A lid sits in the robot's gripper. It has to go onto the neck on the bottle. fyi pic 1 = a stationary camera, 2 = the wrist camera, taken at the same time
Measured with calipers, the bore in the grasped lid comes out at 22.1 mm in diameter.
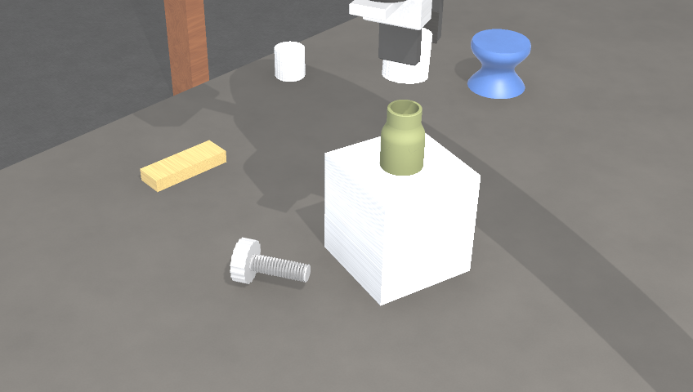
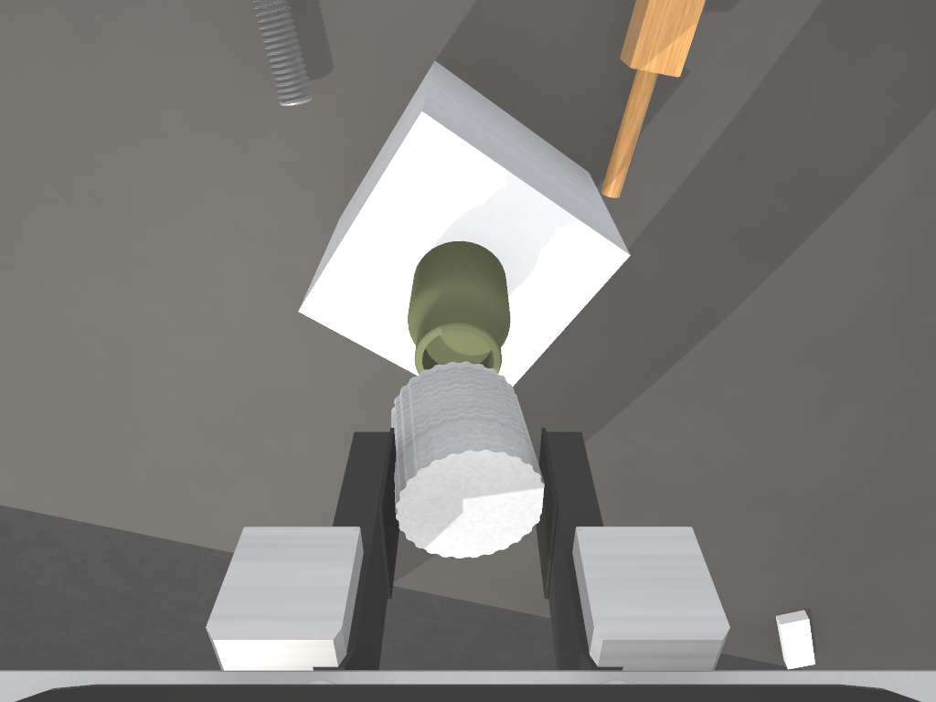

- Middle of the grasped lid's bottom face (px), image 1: [404, 75]
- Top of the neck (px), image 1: [404, 107]
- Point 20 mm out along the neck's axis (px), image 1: [406, 77]
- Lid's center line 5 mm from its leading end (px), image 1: [405, 67]
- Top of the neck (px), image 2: [458, 361]
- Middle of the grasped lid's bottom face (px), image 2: [455, 414]
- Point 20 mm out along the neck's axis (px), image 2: [456, 413]
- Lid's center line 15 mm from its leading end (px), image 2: [464, 462]
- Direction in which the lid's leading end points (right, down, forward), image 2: [-0.13, -0.54, 0.83]
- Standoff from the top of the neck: 21 mm
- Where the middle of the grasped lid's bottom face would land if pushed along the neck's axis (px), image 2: [457, 358]
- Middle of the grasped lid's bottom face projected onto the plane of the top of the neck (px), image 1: [403, 107]
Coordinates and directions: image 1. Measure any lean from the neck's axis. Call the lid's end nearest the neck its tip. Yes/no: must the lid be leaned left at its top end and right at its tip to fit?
yes
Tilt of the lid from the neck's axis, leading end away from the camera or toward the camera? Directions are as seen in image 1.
Toward
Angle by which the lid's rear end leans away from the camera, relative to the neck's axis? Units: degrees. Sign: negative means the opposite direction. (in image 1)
7.0
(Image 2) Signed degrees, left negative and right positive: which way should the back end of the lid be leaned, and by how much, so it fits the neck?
-7.3°
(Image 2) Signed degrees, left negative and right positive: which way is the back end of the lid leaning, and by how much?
+7.3°
